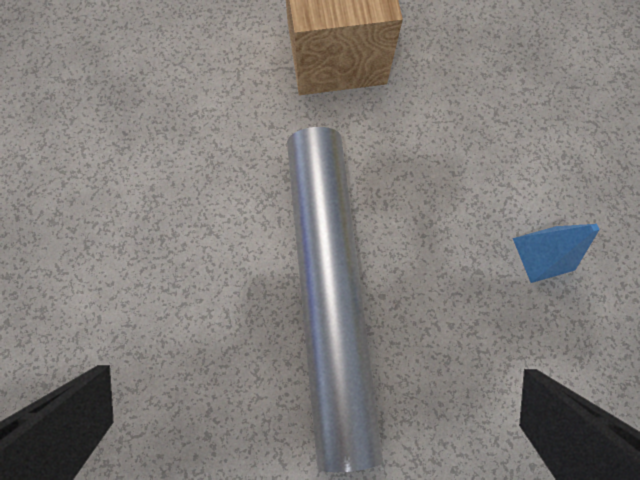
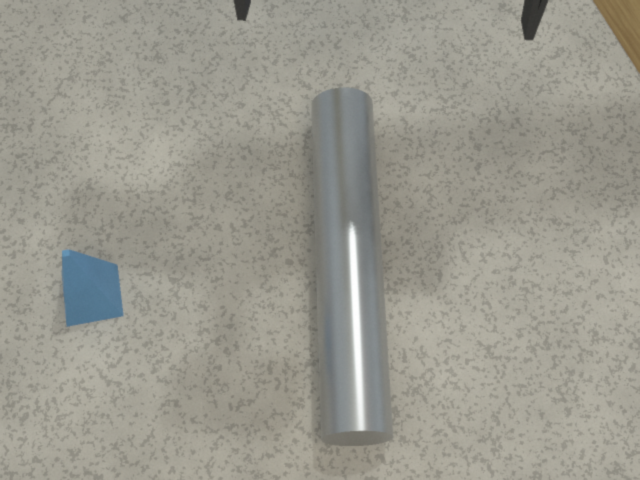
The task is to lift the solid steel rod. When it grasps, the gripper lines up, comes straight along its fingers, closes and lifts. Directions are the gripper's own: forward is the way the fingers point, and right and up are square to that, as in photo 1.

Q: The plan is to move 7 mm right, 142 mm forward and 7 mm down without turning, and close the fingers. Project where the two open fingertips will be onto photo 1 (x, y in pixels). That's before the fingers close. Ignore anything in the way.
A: (235, 284) and (426, 286)

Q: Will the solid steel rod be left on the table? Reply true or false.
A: false
